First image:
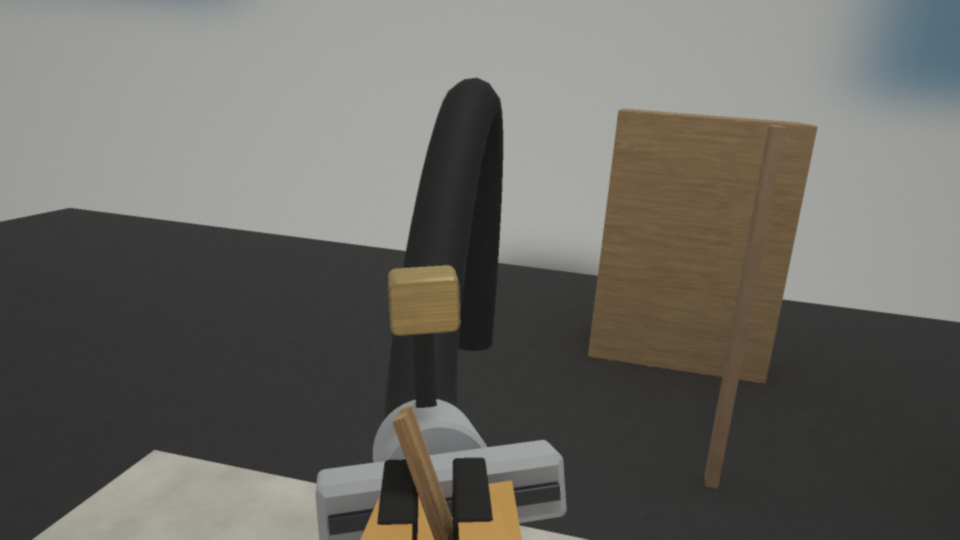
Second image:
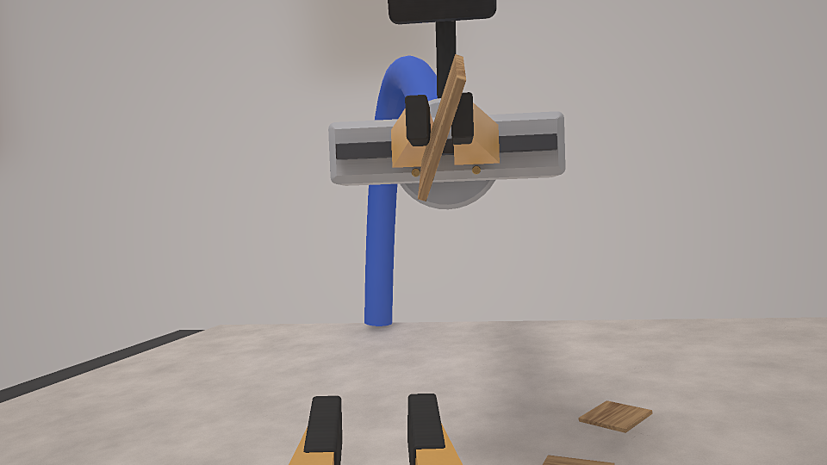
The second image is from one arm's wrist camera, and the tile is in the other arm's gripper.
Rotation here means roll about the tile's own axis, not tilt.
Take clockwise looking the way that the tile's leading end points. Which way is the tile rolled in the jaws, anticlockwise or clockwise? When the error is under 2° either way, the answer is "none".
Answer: anticlockwise

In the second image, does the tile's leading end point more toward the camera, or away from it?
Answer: toward

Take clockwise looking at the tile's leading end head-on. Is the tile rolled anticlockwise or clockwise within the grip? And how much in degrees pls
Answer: clockwise, 20°

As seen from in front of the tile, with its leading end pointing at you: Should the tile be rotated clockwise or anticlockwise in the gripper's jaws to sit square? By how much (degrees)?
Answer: anticlockwise, 20°

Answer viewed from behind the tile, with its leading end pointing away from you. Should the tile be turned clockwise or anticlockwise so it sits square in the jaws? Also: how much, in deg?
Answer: clockwise, 20°
